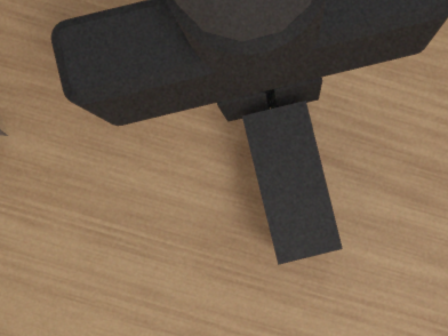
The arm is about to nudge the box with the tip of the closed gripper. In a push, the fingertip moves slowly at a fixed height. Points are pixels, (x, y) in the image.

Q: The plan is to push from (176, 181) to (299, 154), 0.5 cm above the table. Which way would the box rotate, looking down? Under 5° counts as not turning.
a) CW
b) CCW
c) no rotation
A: a
